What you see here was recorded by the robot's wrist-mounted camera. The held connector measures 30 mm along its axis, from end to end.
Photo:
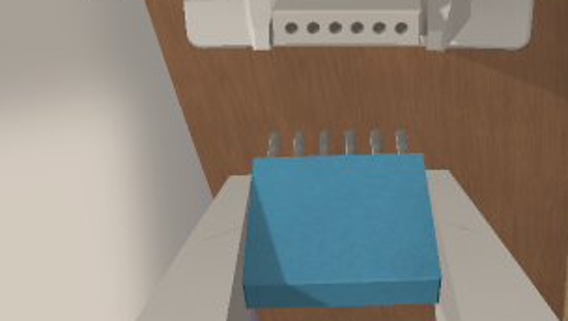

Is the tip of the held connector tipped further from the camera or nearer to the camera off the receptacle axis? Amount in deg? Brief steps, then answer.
Tip at (337, 134)
20 mm back along its center line: (340, 233)
If it were straight, that would be at (329, 214)
The difference has a component of 19.4 px further from the camera
At about 6.89 px/mm, that's 19.4 / 6.89 = 2.8 mm
Its tail end leans asin(2.8 / 20) = 8° that way, so its tip points nearer to the camera
So: 8° nearer
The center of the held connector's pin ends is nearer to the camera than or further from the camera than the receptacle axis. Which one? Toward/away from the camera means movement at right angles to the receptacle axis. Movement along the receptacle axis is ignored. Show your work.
Tip at (337, 134), receptacle at (346, 28)
Gap along the axis ≈ 21.6 mm
Pushed straight in, it lands at (344, 71)
Its miss has a component of 43.1 px further from the camera
Scale that way ≈ 5.7 px/mm
Offset = 43.1 / 5.7 = 7.6 mm
So: Further
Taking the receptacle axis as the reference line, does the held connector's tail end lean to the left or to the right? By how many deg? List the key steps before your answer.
Tip at (337, 134)
20 mm back along its center line: (340, 233)
If it were straight, that would be at (329, 214)
The difference has a component of 13.2 px to the right
At about 8.42 px/mm, that's 13.2 / 8.42 = 1.6 mm
Its tail end leans asin(1.6 / 20) = 5° that way, so its tip points to the left
So: 5° right
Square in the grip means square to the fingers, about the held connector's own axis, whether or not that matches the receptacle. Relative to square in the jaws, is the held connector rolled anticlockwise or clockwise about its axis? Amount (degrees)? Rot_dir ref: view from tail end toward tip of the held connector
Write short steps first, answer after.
Across its tip, its midline runs from (271, 136) to (403, 132)
Square in the fingers, that would run from (271, 136) to (403, 132)
So it's rolled about 0°
So: 0°
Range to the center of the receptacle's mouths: 12.6 cm
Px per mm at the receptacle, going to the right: 6.3
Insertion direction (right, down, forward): [0.04, -0.59, 0.81]
